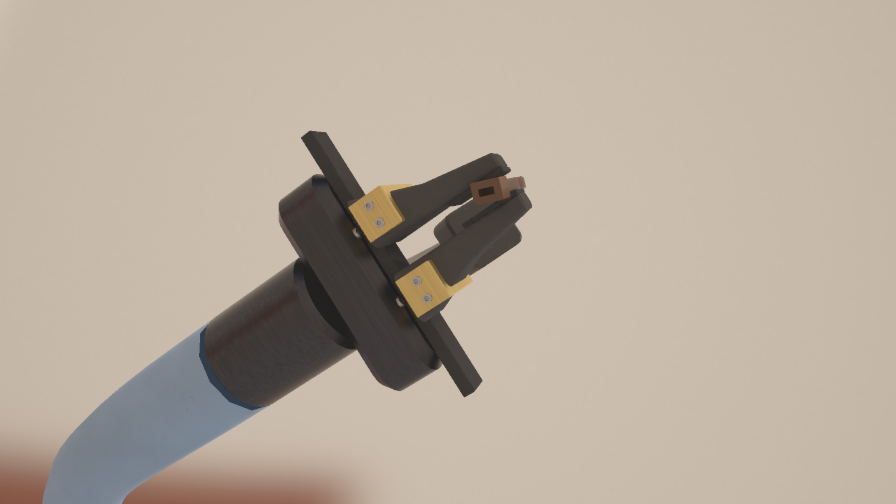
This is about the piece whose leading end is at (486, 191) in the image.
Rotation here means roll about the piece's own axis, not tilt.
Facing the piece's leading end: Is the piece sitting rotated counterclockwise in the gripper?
No

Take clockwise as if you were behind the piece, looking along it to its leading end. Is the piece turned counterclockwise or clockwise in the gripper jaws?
Counterclockwise

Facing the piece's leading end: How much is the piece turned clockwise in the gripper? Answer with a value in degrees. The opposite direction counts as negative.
21

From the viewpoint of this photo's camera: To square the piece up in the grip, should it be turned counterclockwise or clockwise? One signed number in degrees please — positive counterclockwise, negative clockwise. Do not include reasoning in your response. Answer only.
21
